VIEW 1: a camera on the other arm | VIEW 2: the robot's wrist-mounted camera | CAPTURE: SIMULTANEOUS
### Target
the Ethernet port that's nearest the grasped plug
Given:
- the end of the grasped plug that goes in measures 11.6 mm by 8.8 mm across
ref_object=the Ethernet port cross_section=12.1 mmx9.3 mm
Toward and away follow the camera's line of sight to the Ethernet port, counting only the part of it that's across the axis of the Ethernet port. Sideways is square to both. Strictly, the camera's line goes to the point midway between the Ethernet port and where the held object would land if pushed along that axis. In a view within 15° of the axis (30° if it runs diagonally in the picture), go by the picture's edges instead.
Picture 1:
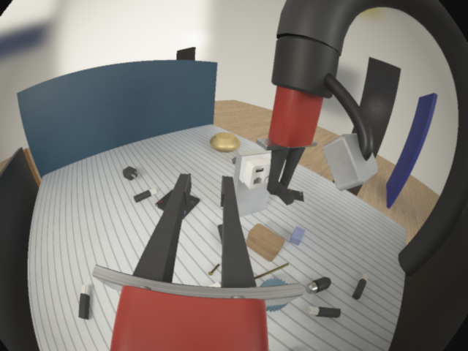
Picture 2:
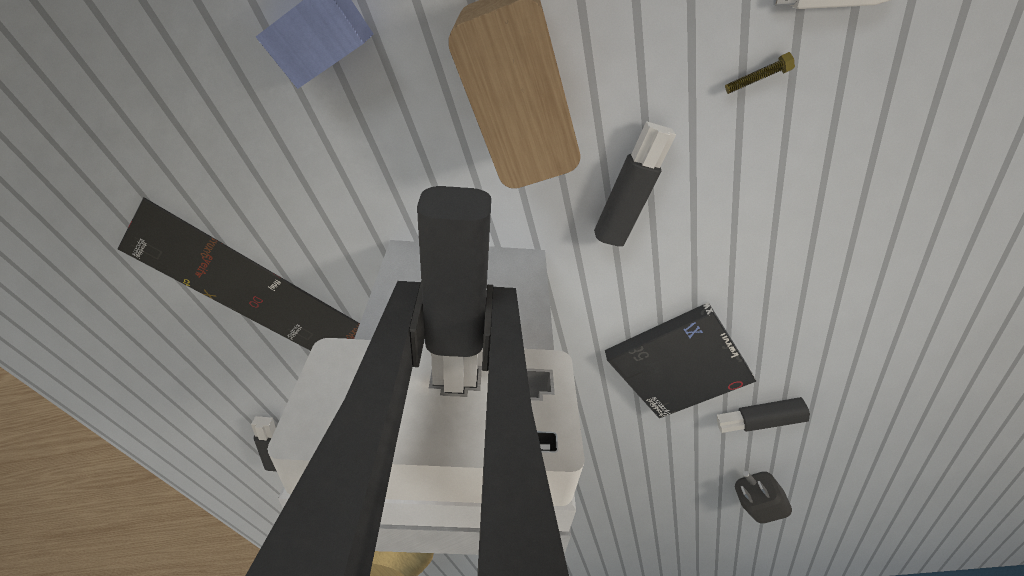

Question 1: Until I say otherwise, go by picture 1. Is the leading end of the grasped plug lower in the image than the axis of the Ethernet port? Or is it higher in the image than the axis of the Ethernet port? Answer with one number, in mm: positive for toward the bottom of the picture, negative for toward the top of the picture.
-0.2
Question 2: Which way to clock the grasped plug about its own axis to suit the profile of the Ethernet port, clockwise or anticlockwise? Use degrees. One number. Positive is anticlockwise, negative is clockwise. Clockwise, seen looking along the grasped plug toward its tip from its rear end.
0
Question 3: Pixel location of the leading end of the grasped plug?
(268, 178)
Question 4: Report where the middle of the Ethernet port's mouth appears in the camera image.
(268, 178)
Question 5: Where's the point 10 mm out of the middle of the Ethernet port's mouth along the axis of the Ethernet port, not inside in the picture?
(272, 182)
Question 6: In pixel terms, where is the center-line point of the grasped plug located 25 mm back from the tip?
(278, 188)
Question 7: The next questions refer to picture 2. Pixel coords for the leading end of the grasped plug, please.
(455, 376)
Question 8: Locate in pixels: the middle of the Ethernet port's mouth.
(456, 376)
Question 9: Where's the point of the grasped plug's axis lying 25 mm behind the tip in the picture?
(455, 309)
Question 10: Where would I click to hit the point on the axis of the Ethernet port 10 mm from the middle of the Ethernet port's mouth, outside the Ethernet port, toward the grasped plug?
(456, 352)
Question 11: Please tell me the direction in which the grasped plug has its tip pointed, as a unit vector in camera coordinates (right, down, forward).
[-0.07, 0.77, 0.64]
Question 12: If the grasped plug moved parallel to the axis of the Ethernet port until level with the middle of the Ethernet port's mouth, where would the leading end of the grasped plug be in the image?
(455, 377)
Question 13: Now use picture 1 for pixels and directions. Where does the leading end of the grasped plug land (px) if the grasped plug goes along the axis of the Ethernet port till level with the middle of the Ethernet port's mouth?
(268, 178)
